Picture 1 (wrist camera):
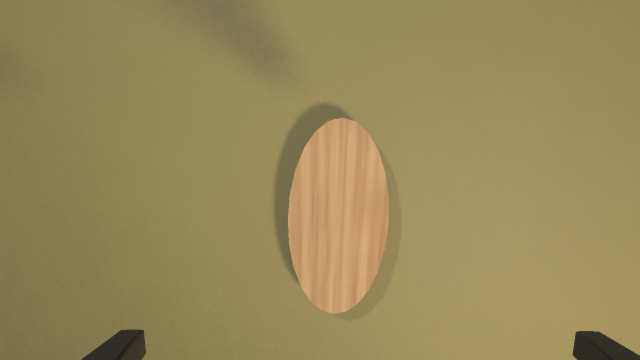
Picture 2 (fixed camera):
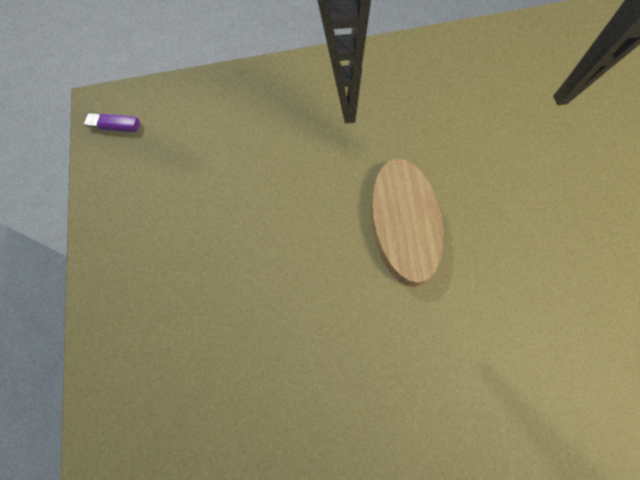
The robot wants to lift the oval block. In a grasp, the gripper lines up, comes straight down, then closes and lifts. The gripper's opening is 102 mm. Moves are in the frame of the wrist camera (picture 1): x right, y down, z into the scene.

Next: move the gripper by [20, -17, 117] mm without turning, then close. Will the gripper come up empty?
No.

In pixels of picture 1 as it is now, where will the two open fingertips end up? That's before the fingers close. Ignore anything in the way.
[280, 220] and [468, 220]
